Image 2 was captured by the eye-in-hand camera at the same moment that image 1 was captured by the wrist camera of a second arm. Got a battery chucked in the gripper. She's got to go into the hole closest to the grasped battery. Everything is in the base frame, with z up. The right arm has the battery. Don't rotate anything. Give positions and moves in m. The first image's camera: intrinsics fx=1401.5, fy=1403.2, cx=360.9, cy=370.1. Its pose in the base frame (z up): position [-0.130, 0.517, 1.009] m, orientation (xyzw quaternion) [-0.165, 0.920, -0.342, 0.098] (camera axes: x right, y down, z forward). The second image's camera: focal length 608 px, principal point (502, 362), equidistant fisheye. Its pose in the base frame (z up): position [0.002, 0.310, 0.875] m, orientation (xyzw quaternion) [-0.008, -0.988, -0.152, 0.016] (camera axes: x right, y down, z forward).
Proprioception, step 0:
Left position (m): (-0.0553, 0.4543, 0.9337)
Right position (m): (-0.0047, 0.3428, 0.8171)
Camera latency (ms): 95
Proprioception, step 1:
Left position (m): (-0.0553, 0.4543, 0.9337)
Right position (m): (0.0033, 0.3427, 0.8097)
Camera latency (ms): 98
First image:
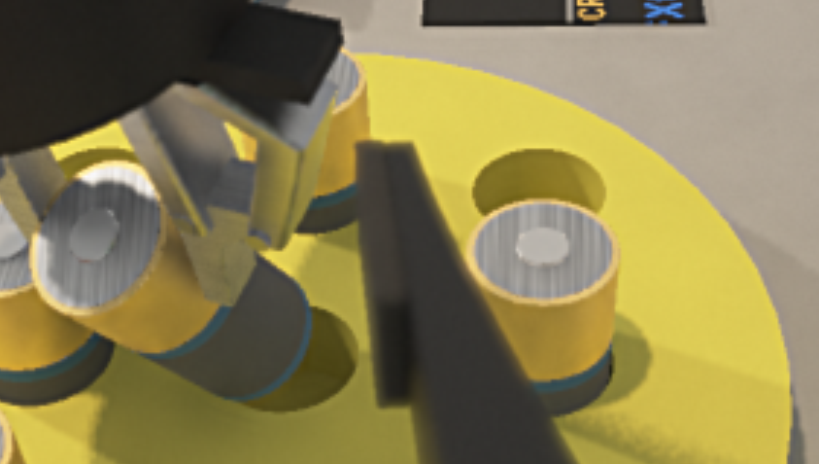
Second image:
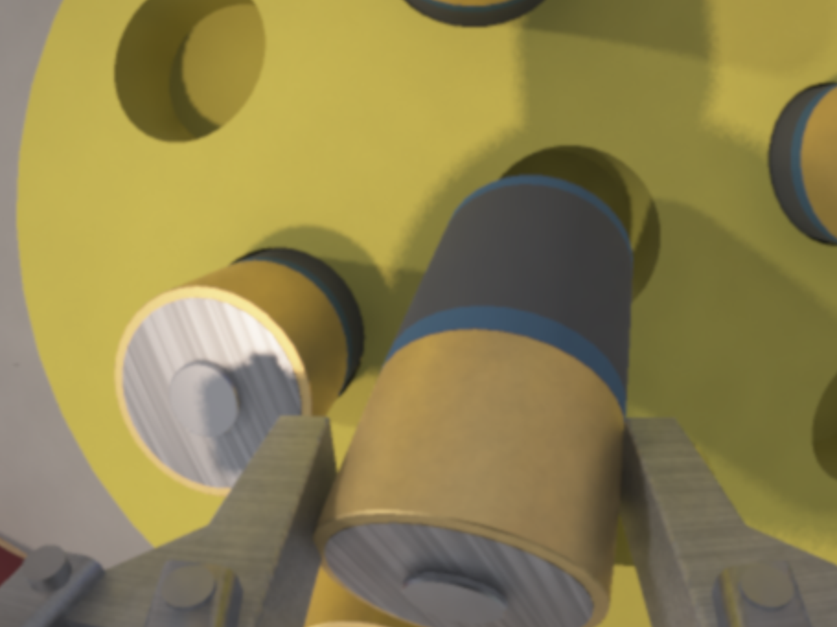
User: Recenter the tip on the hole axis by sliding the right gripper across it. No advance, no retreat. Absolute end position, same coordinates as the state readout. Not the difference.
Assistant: (-0.0038, 0.3399, 0.8097)
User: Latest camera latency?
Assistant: 98 ms
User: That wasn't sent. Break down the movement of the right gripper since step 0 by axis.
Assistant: (0.0080, -0.0001, -0.0074)
